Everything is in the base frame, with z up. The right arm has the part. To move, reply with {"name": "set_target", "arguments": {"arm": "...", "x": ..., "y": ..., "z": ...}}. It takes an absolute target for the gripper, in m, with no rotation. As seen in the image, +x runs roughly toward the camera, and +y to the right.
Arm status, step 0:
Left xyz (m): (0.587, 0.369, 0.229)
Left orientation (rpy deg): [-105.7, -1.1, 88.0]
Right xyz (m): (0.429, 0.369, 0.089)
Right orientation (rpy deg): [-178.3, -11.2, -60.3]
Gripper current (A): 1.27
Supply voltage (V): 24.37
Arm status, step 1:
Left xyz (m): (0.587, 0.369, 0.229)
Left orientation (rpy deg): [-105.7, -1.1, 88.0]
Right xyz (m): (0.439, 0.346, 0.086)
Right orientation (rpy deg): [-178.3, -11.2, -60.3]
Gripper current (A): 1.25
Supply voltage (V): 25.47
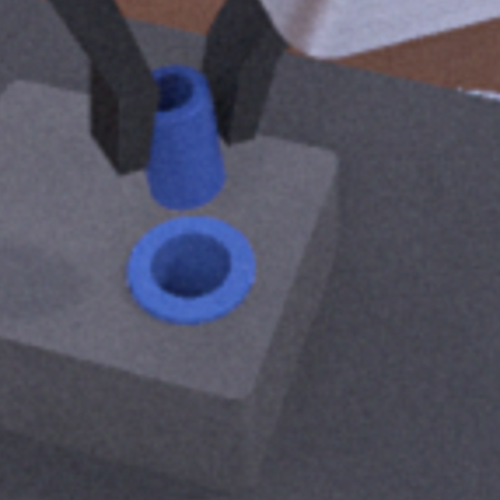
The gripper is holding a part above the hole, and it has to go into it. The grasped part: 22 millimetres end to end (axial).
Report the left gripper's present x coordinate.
0.587
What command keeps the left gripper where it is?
{"name": "set_target", "arguments": {"arm": "left", "x": 0.587, "y": 0.369, "z": 0.229}}
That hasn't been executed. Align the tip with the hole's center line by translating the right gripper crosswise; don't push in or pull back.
{"name": "set_target", "arguments": {"arm": "right", "x": 0.439, "y": 0.346, "z": 0.086}}
